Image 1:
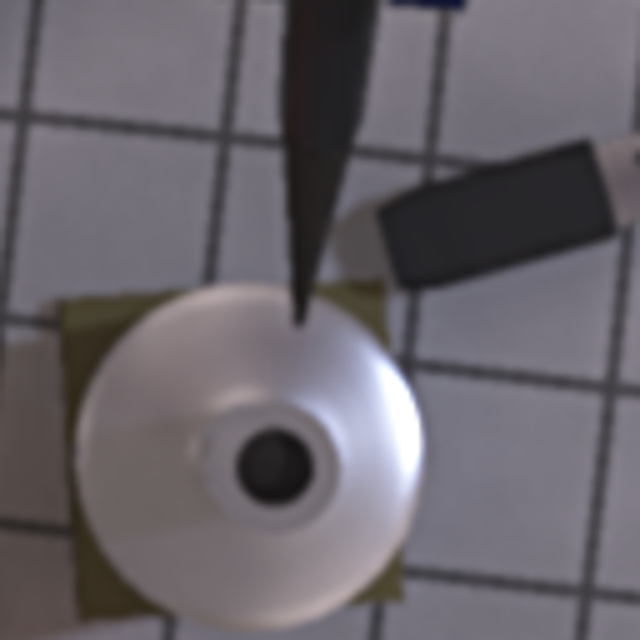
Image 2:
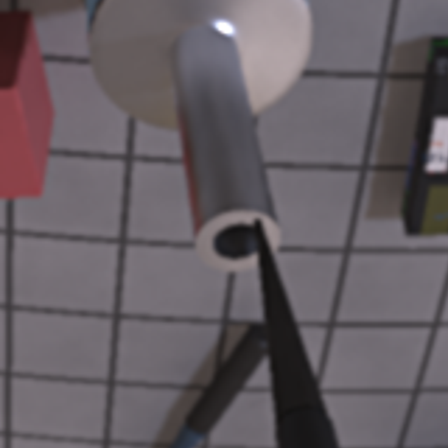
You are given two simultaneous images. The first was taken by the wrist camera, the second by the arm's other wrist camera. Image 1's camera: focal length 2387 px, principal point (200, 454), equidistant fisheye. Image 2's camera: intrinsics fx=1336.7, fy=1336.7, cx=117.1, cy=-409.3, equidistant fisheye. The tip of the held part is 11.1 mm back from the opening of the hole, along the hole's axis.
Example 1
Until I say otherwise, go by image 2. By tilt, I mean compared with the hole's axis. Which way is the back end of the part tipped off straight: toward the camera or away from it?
The back end is tipped toward the camera.
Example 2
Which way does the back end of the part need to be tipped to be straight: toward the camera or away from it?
The back end needs to be tipped away from the camera.
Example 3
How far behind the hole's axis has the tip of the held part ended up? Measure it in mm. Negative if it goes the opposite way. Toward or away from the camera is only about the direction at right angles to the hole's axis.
-13.9
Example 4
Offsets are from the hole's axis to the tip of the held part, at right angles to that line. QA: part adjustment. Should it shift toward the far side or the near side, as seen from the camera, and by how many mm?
Far side, 13.9 mm
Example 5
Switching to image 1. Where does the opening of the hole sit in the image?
(275, 467)
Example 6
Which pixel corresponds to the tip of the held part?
(298, 321)
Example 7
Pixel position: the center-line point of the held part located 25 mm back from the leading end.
(307, 235)
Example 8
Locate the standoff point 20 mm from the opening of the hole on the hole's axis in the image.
(287, 473)
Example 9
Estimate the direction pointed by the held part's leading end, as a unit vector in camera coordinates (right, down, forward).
[0.01, 0.24, 0.97]
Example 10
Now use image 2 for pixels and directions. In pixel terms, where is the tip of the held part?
(257, 221)
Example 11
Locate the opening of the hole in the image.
(238, 241)
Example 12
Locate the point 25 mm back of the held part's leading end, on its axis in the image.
(276, 307)
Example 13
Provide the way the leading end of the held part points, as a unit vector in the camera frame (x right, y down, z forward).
[0.00, 0.00, 1.00]
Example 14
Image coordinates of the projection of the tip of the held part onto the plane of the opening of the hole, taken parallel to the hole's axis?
(247, 173)
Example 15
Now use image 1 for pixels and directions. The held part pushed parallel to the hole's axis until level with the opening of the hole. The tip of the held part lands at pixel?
(291, 326)
